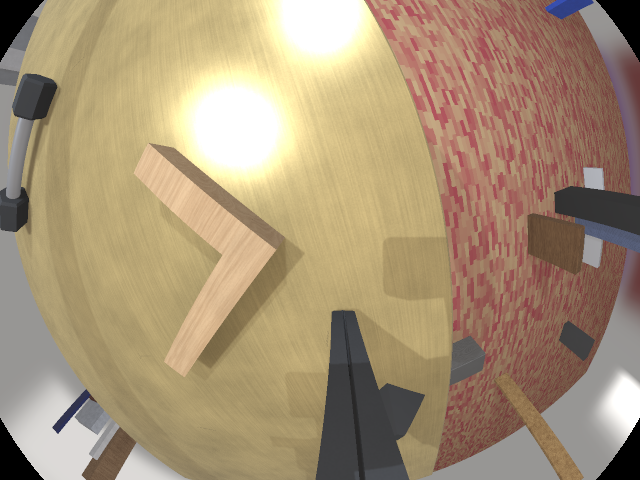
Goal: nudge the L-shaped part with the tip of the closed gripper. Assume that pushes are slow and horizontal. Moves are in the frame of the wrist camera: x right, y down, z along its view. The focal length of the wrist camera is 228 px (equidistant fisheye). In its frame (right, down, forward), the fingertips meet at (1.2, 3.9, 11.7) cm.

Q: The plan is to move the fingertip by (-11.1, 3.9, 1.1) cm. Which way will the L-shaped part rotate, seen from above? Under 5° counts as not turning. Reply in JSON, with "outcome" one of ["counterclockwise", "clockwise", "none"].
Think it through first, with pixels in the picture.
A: The push goes from (342, 312) to (180, 349).
In the picture, it goes mostly left.
The center of mass is at (202, 273). Projected to the push's height, it's at (208, 268).
The push's line passes below the center of mass.
Pushing left, below the center of mass, turns it clockwise.
Answer: {"outcome": "clockwise"}
